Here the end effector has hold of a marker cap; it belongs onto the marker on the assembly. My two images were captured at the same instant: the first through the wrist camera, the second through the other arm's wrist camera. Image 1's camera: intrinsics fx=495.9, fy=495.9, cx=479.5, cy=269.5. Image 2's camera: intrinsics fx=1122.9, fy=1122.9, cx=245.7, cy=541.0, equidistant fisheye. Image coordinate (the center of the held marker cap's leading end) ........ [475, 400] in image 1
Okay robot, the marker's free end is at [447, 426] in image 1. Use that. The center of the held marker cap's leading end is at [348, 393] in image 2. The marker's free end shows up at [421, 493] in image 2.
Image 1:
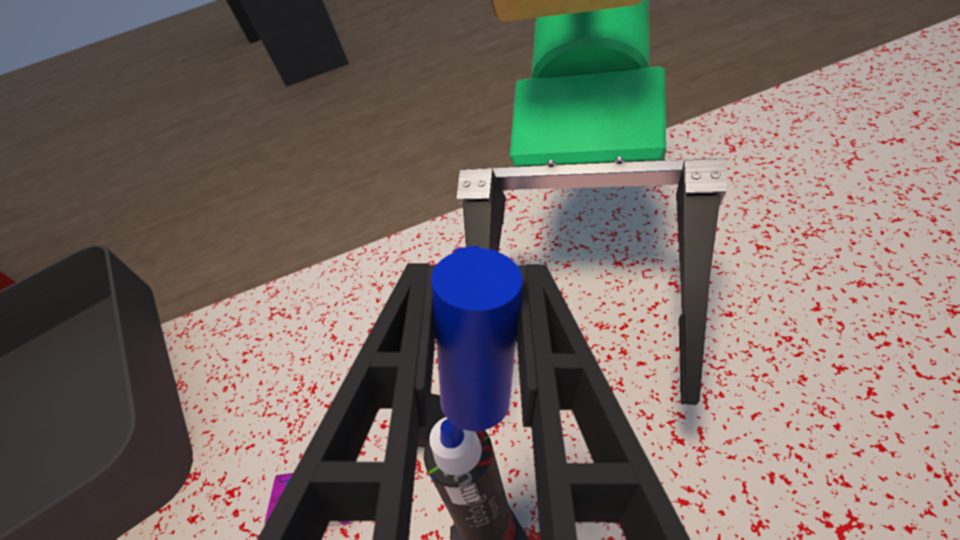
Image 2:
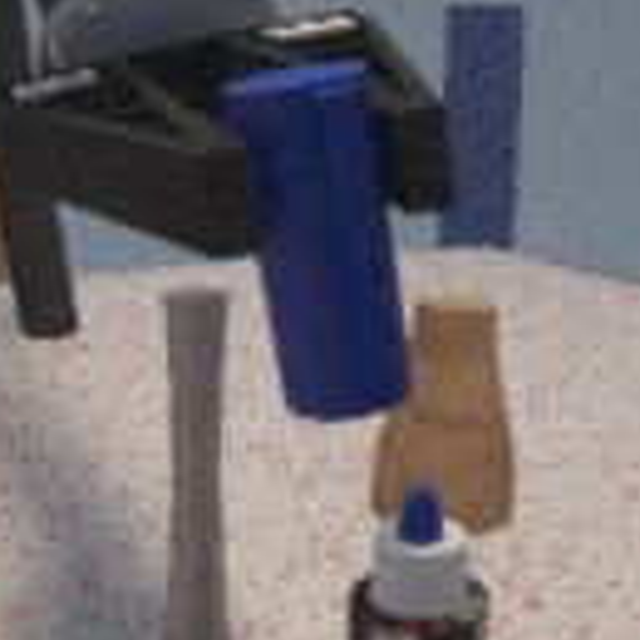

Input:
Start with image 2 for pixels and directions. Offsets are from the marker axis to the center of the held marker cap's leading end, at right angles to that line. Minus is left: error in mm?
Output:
-10.8 mm
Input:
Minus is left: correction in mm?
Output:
10.8 mm
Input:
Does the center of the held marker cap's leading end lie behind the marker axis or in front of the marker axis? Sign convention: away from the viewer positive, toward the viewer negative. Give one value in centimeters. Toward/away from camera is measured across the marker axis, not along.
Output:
-0.20
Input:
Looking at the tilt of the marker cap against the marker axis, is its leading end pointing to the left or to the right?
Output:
Right
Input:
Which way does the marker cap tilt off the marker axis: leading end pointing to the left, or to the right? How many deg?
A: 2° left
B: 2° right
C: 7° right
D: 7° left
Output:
C
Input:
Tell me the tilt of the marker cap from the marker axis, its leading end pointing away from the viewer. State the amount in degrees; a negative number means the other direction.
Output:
5
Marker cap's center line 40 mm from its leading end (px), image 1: [476, 299]
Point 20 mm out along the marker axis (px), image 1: [434, 392]
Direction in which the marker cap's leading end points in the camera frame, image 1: [-0.01, 0.73, 0.68]
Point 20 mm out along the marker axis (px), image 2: [422, 368]
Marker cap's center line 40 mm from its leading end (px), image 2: [303, 126]
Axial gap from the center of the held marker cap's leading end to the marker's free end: 1.67 cm
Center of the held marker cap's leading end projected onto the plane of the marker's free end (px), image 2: [350, 498]
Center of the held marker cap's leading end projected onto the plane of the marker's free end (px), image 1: [483, 428]
